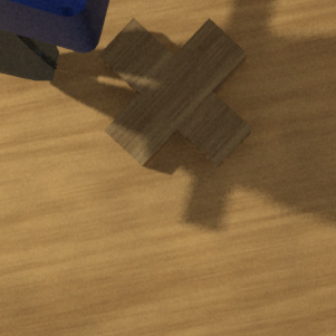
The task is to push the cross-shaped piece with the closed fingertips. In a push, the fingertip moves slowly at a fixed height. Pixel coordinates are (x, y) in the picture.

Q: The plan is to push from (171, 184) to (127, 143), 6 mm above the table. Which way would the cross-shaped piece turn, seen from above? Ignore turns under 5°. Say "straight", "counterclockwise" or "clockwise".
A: clockwise
